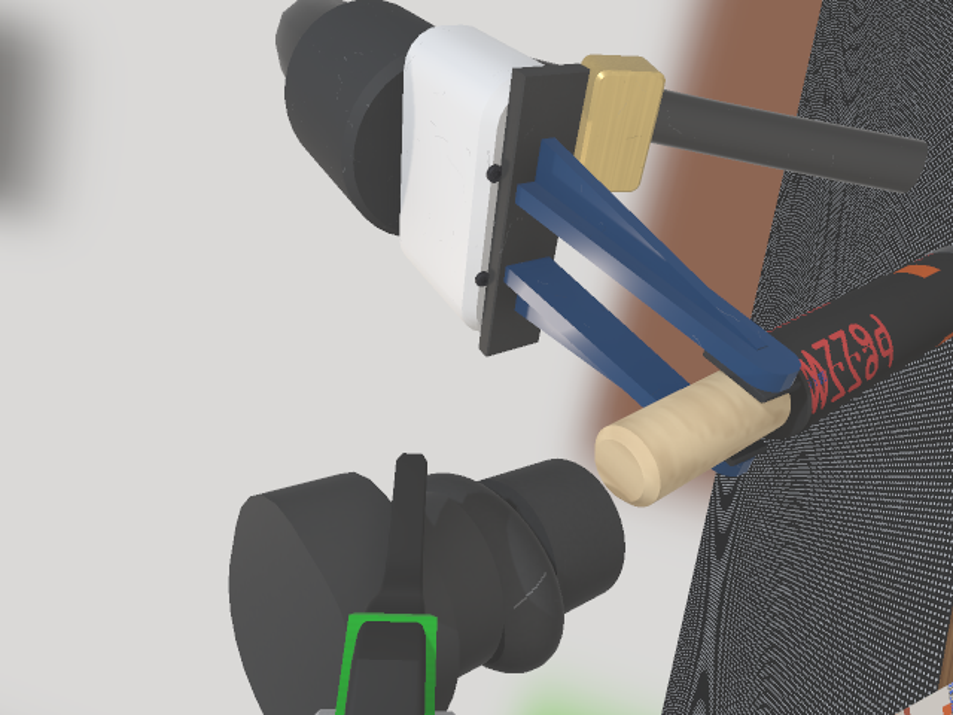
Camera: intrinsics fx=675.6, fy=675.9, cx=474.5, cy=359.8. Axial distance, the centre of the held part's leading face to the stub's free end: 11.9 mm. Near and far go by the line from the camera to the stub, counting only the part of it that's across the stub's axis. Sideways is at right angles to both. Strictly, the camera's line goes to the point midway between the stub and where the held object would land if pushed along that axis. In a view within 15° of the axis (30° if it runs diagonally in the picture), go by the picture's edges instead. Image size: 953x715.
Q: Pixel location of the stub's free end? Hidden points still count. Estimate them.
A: (618, 470)
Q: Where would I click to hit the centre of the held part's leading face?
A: (569, 526)
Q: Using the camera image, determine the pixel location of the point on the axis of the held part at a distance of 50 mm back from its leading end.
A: (324, 626)
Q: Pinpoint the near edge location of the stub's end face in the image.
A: (636, 459)
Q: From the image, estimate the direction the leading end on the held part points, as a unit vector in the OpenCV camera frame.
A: [0.76, -0.11, 0.64]
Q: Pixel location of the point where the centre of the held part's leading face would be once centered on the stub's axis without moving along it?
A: (571, 496)
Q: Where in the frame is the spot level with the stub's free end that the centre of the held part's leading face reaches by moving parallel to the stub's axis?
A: (615, 500)
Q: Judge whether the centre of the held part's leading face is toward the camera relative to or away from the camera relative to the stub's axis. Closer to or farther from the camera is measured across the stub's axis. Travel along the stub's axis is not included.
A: Away
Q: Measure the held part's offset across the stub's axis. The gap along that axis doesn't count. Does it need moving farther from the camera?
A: No.
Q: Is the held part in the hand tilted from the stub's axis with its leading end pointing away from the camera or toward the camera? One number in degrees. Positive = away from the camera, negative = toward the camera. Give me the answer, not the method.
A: 13
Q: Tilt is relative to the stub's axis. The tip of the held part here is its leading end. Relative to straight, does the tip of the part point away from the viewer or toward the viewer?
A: away
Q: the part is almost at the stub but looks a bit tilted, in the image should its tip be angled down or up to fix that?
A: its tip should be angled up.
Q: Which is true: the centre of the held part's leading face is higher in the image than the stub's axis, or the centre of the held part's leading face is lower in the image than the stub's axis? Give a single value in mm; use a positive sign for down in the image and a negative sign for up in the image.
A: 4
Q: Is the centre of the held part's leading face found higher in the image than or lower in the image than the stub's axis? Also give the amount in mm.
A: Lower, 4 mm
